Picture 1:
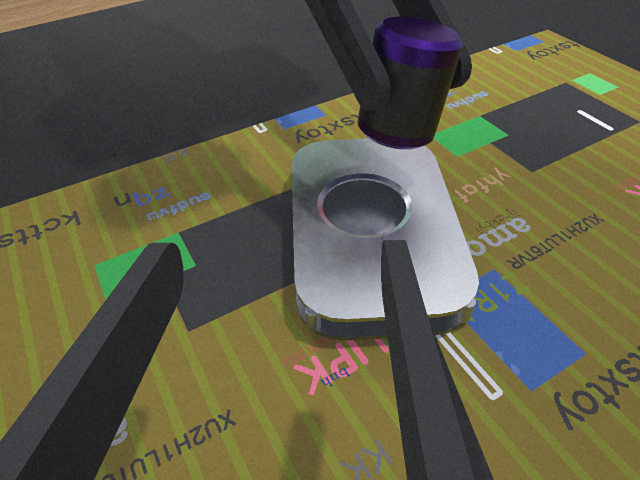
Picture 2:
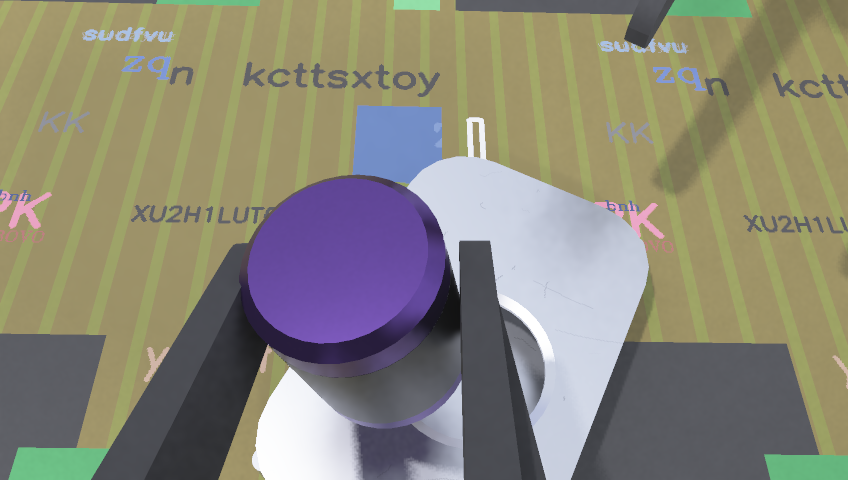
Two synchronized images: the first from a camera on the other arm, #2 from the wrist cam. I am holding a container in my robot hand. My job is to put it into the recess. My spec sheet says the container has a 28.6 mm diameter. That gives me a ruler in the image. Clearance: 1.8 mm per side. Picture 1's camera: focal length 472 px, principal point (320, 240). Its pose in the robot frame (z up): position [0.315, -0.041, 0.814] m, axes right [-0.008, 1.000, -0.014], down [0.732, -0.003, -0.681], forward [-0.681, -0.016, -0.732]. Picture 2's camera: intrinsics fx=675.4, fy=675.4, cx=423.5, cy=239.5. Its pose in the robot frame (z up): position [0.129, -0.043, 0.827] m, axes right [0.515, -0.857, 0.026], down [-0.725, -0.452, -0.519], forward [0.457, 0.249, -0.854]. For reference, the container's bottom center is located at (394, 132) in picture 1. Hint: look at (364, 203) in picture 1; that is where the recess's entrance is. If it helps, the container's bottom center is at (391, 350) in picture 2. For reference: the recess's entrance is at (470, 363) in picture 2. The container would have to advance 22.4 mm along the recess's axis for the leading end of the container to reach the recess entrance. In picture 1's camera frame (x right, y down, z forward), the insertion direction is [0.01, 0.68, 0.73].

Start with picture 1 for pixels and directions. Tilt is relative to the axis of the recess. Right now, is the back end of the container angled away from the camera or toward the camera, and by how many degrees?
Away from the camera, 8 degrees
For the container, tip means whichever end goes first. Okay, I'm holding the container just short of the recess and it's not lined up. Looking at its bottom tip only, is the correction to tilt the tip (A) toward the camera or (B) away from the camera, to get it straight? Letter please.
B
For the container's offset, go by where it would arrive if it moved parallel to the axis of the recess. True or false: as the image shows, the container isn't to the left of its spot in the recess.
True
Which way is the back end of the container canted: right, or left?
It's canted right.
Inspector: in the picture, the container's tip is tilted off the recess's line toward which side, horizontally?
Left
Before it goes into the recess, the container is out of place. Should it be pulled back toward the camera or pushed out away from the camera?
Pulled back
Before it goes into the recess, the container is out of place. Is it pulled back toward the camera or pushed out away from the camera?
Pushed out
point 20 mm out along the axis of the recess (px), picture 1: (367, 161)
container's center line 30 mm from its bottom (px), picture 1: (415, 50)
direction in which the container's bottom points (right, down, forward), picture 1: [-0.13, 0.76, 0.64]
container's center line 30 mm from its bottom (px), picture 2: (349, 277)
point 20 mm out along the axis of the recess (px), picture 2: (479, 324)
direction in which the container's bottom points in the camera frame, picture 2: [0.16, 0.48, 0.86]
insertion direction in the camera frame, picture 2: [-0.03, 0.52, 0.85]
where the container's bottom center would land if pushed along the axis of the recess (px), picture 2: (393, 391)
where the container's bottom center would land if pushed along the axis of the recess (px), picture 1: (388, 179)
